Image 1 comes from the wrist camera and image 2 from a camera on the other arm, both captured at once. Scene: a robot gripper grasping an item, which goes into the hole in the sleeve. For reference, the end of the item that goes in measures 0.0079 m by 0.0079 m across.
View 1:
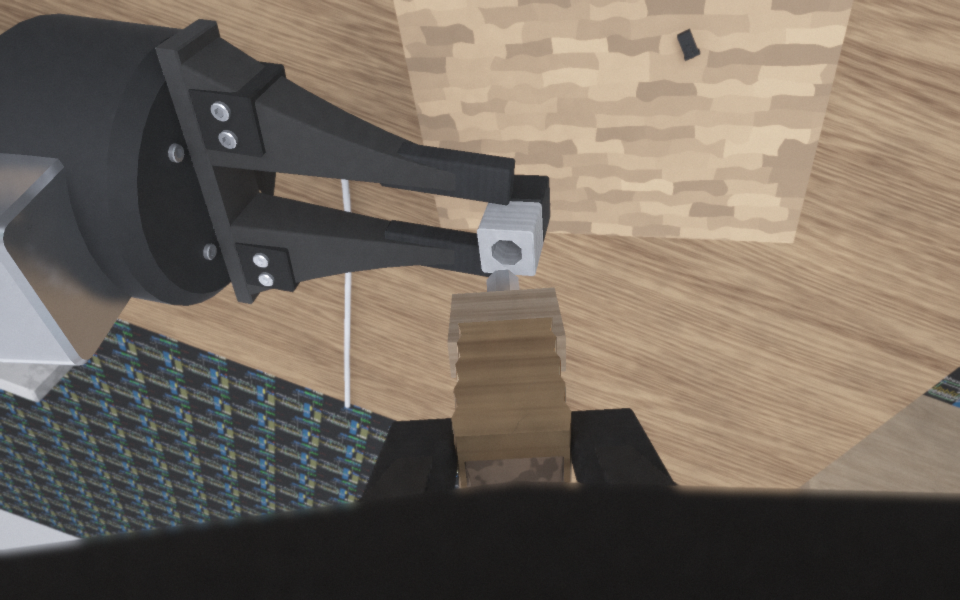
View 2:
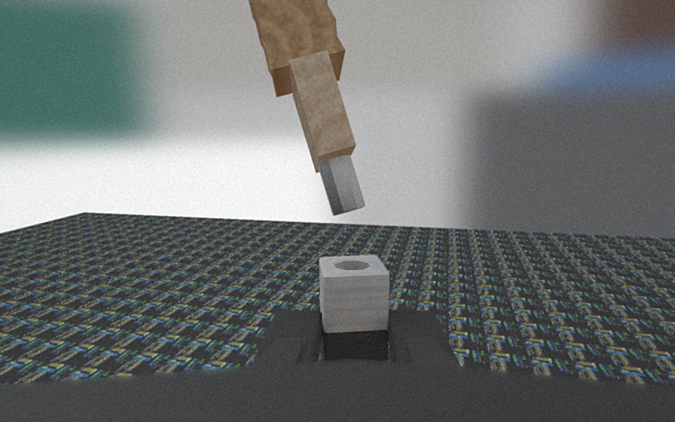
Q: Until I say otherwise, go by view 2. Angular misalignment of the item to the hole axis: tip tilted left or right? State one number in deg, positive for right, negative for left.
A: 16
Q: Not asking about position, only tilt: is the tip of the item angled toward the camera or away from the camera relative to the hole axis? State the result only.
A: Toward
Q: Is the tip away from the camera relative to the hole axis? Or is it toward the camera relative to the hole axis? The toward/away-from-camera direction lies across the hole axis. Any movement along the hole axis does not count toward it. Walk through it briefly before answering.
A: View 2: tip at (349,211), hole at (352,264)
View 1: tip at (502,283), hole at (506,253)
Let g be the gap along the axis, d the offset away from view 2's camera, and s the offset to the right in view 2
s ≈ -0.7 mm
In view 2 it looks 12.6 mm out along the axis: 0.95 g + 0.3 d = 12.6
In view 1 it looks 1.5 mm across the axis (right is positive): 0.98 d + 0.19 s = 1.5
Solving: g = 12.7 mm, d = 1.7 mm
Answer: Away
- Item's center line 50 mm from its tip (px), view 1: (510,403)
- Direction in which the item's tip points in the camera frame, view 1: [0.00, -0.46, 0.89]
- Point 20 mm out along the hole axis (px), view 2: (351,181)
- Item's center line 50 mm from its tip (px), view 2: (290,15)
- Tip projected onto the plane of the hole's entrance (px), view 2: (349,262)
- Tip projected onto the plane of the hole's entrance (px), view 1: (512,252)
